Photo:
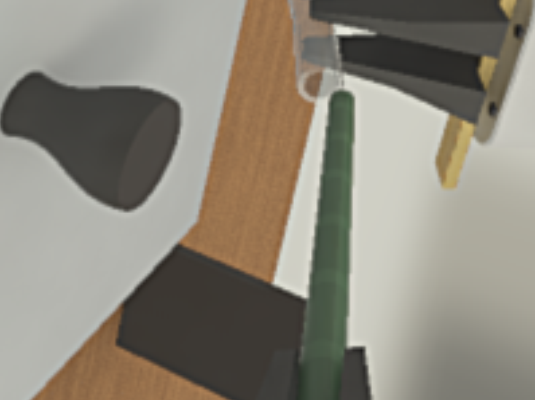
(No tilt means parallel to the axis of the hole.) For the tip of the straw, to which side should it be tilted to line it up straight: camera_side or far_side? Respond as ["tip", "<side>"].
["tip", "camera_side"]
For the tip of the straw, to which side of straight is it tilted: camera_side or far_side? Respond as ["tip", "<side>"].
["tip", "far_side"]
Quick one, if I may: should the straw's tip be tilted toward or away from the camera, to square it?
Toward
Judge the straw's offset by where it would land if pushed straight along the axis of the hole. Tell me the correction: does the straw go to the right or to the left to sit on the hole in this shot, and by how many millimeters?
To the left, 6 millimeters
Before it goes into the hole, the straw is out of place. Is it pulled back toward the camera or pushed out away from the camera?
Pulled back
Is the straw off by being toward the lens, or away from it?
Toward the lens, 2 mm.
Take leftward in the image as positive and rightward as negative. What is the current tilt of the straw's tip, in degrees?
-6.4°
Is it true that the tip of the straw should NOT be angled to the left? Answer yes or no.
no
